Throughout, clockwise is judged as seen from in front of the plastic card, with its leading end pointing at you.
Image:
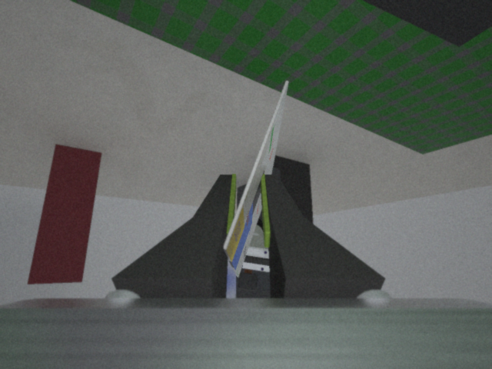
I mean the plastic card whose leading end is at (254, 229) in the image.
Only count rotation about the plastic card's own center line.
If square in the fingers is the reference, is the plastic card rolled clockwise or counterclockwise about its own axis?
Counterclockwise
